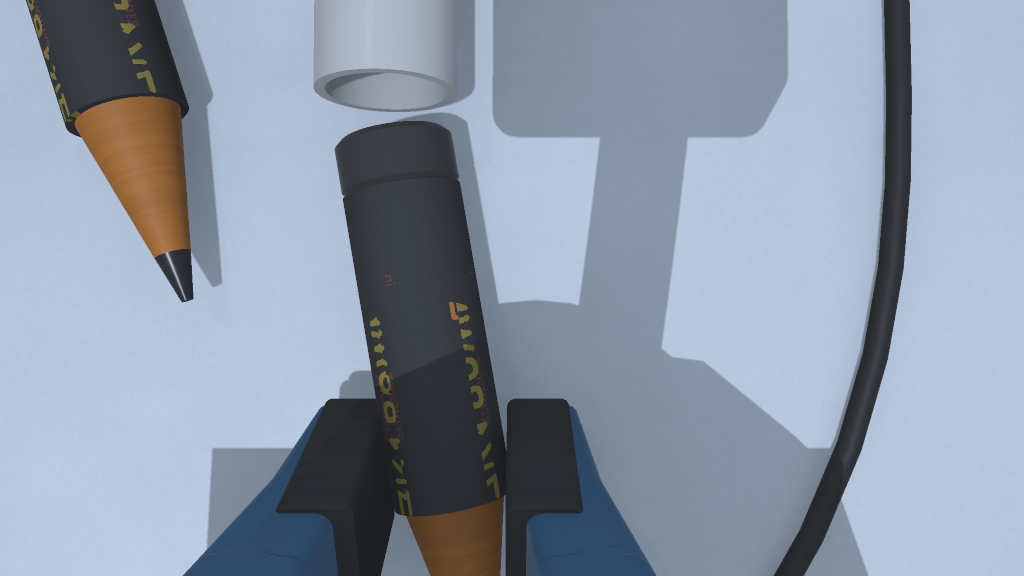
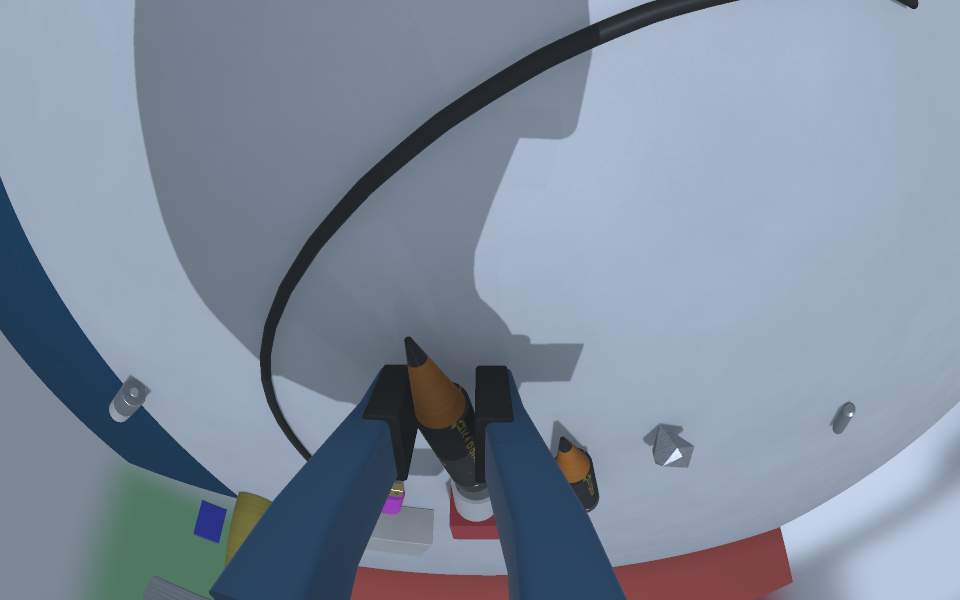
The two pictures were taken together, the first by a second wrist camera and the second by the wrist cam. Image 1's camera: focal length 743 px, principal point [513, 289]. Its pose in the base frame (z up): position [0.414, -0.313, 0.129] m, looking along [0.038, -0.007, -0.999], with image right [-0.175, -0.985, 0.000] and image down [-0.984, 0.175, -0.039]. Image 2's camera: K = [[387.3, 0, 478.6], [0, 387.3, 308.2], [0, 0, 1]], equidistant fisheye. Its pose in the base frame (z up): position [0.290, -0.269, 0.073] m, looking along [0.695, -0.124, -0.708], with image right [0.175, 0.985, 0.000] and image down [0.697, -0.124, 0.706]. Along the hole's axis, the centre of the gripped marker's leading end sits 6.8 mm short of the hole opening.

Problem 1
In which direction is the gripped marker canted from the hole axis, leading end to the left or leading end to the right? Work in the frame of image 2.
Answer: Right
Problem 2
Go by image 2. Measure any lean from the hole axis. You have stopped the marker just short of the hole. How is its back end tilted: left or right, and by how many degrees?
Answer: Left, 10°
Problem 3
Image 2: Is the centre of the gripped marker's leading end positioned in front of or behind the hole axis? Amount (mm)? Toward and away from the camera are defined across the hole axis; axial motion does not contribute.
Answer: 1.1 mm behind
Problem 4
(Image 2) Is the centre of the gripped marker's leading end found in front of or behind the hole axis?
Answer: Behind
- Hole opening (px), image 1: [386, 92]
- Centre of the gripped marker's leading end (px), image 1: [392, 137]
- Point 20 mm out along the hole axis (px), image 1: [385, 219]
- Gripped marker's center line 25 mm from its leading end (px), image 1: [419, 292]
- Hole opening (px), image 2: [476, 480]
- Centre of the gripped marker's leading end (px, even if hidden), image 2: [474, 472]
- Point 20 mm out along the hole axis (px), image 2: [475, 463]
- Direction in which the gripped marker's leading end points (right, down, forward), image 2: [0.17, 0.70, 0.69]
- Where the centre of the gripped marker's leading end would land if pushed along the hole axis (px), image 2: [474, 478]
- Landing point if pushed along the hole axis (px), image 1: [393, 94]
